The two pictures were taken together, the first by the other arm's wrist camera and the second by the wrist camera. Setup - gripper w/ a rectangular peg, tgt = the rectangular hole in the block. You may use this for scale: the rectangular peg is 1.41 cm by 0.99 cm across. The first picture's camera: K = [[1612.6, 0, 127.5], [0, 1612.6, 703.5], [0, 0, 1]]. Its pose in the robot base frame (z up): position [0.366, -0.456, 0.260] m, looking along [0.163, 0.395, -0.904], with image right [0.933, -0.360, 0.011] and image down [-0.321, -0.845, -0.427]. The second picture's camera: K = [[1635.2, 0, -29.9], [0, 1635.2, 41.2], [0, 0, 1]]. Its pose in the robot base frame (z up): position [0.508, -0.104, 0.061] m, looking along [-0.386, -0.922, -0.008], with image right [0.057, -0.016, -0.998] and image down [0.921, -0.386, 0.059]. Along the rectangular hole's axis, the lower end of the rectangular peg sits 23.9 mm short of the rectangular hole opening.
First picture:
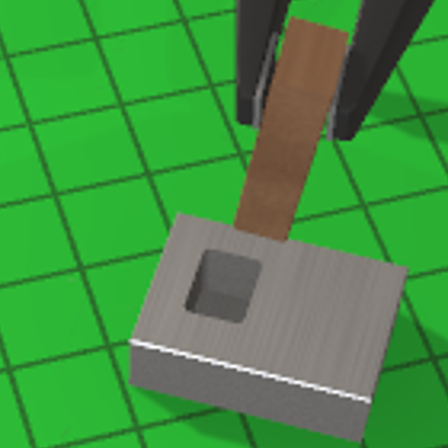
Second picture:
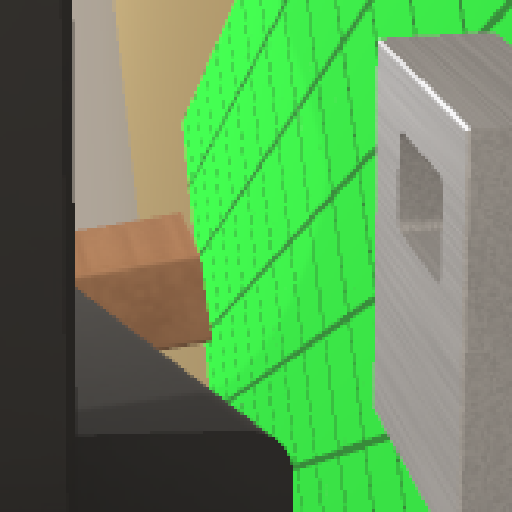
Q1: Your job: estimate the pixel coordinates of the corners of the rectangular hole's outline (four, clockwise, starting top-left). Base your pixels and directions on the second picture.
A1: (399, 128), (443, 178), (441, 288), (397, 229)

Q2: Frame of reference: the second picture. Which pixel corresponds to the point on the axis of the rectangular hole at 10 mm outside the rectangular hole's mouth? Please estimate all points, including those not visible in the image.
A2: (325, 211)

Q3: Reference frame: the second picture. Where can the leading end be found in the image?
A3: (196, 275)

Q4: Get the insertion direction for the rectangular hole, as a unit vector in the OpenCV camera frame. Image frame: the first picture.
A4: [-0.01, 0.43, 0.90]

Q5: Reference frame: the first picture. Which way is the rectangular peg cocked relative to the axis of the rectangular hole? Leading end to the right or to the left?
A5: left

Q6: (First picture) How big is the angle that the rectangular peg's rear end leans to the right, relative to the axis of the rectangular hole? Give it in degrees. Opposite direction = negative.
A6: 6.7

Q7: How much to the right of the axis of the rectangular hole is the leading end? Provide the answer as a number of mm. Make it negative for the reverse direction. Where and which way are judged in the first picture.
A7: 6.3

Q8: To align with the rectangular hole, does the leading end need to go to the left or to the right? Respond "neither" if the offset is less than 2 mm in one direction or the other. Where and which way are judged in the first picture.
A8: left

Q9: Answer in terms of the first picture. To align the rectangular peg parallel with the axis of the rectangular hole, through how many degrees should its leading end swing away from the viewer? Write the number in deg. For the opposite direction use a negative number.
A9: -1.2

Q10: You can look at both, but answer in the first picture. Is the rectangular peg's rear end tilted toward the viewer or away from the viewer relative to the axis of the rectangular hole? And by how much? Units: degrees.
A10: toward, 1.2 deg

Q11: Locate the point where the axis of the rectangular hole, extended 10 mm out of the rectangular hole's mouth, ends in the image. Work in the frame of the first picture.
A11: (227, 250)

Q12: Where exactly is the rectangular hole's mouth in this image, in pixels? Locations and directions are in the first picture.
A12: (223, 285)

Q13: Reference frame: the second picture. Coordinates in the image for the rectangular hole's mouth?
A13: (419, 205)

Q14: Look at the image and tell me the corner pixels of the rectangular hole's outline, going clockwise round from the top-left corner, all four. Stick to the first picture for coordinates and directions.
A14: (205, 247), (264, 261), (242, 325), (182, 310)

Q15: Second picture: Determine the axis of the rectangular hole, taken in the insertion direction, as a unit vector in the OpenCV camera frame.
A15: [1.00, -0.06, 0.01]

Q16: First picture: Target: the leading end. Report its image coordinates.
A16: (266, 205)

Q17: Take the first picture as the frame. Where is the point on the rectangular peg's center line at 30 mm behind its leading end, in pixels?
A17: (304, 80)

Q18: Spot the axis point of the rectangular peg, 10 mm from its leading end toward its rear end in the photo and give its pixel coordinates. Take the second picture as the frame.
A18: (104, 290)

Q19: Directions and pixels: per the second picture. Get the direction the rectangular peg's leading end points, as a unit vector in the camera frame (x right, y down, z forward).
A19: [0.98, -0.17, -0.02]

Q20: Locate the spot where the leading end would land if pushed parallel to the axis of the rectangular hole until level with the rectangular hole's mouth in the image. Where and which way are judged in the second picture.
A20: (418, 261)

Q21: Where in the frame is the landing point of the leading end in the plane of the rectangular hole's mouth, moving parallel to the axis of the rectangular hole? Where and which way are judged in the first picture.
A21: (255, 293)
